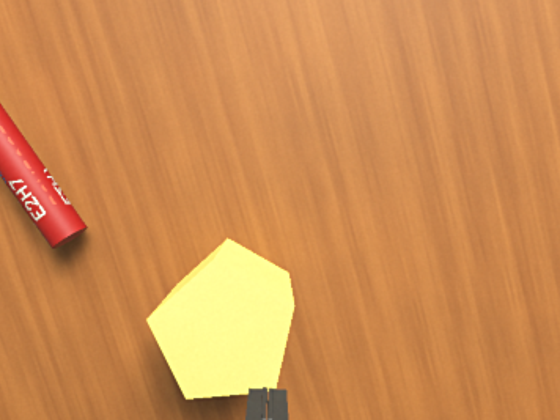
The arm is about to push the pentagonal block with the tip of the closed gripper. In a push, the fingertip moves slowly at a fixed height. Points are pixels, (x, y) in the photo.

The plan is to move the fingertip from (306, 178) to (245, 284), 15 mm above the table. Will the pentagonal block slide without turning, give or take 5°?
Yes.

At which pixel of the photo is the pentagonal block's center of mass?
(229, 313)

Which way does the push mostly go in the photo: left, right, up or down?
down
